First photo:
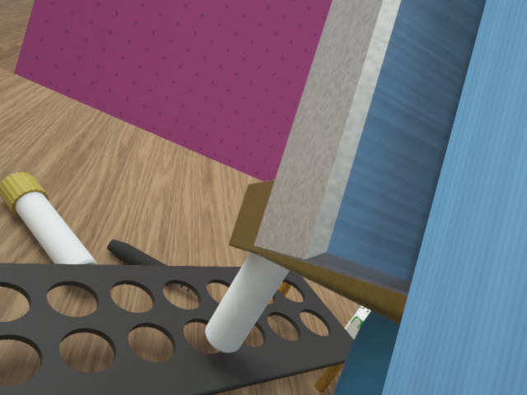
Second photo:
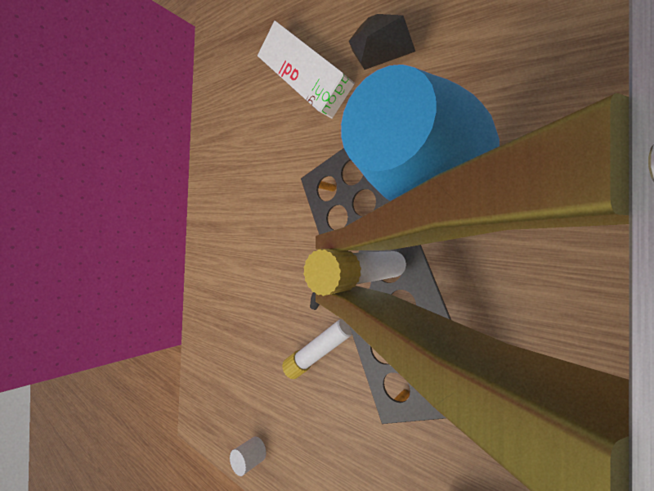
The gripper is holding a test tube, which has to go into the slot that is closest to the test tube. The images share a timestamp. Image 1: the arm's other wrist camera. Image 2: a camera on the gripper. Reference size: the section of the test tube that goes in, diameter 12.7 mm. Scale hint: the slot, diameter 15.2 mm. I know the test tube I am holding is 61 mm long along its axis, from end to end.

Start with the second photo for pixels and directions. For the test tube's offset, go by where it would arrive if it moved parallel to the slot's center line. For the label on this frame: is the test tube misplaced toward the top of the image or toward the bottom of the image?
Top

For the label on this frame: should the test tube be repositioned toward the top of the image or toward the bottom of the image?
Bottom

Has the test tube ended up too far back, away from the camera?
No
